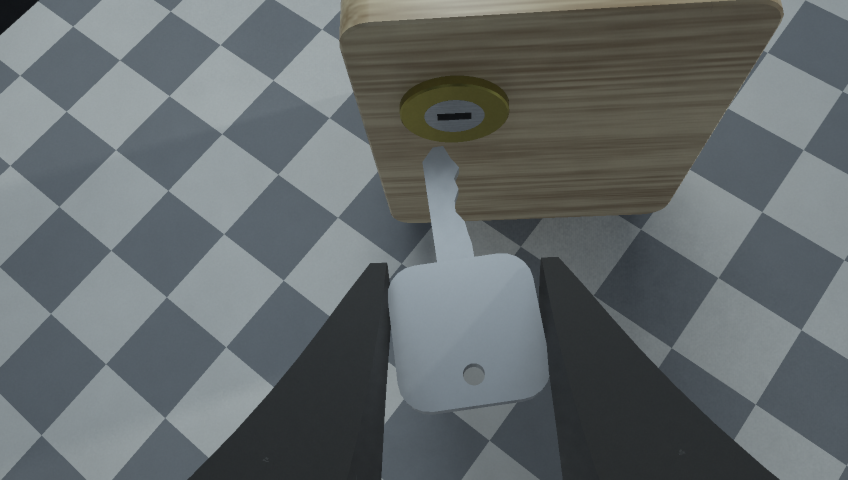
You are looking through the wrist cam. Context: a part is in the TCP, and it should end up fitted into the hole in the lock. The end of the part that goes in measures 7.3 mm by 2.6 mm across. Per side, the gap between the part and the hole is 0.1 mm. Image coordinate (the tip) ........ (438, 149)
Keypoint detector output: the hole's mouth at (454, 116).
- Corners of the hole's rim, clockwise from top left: (437, 113), (471, 112), (471, 118), (437, 120)
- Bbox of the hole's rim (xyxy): [437, 112, 471, 120]
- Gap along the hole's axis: 10.8 mm
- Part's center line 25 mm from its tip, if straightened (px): (440, 262)
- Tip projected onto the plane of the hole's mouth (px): (437, 104)
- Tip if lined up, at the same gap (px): (455, 160)

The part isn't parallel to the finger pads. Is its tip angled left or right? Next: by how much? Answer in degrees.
7° left

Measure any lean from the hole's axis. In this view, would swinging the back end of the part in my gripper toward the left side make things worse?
No

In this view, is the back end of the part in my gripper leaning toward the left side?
No

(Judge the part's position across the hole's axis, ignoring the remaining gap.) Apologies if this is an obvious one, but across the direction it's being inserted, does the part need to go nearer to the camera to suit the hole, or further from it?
further

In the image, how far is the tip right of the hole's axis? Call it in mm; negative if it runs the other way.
-3.7

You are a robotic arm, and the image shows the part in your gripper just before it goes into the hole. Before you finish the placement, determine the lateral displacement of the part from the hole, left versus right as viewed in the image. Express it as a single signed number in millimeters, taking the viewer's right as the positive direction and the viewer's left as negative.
-3.7 mm
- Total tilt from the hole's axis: 7°
